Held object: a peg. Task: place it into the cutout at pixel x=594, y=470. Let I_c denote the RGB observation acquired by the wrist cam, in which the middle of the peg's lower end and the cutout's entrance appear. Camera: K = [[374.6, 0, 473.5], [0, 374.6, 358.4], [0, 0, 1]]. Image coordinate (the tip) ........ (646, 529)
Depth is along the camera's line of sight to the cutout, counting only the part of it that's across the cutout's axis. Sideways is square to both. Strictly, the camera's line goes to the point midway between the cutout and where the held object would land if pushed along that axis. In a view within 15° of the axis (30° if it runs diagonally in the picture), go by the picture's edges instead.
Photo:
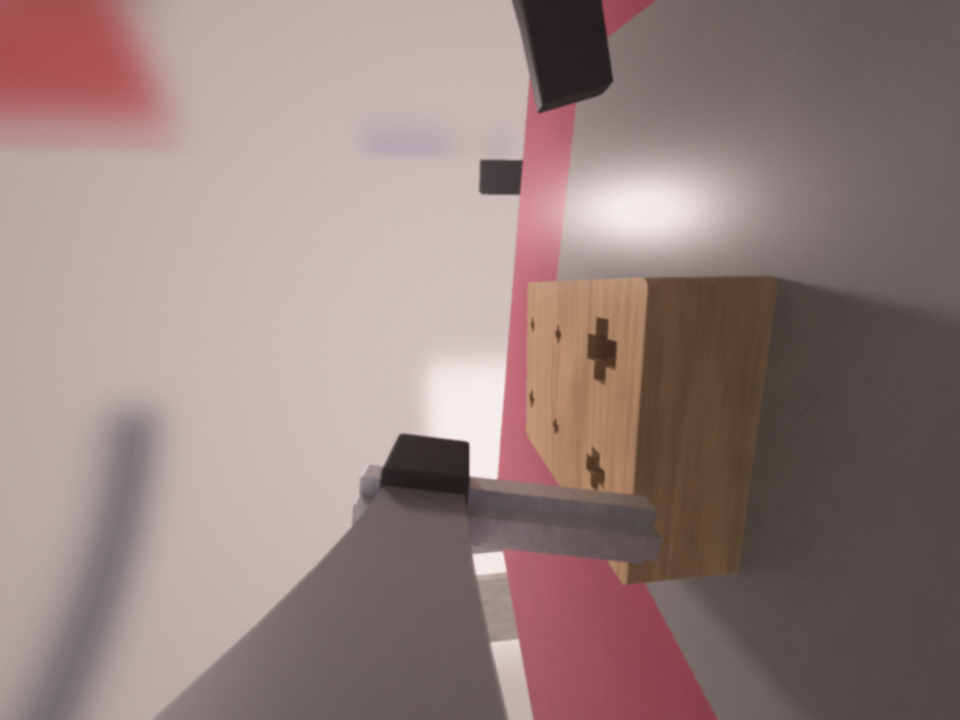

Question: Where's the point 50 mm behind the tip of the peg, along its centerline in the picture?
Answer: (466, 509)
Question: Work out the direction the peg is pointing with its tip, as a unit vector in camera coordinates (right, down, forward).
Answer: [0.99, 0.12, 0.03]
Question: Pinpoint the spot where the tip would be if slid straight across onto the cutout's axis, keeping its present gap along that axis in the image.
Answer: (584, 470)
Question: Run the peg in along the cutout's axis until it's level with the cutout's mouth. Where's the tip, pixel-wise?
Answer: (660, 528)
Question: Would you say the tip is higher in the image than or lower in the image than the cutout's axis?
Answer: lower
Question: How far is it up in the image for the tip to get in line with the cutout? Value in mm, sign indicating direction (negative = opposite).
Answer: 19
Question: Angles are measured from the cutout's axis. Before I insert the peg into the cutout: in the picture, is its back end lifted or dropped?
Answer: Lifted
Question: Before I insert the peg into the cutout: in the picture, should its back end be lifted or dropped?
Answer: Dropped
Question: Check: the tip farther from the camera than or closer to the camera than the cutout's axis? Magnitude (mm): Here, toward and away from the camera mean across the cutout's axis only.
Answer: closer, 38 mm
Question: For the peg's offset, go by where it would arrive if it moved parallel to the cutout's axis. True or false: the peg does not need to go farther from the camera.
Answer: False
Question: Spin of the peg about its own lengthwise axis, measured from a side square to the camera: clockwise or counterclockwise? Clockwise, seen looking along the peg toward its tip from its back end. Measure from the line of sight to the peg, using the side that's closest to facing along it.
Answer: clockwise
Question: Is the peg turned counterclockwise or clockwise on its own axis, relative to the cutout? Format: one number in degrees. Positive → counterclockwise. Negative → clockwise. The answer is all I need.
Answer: 0
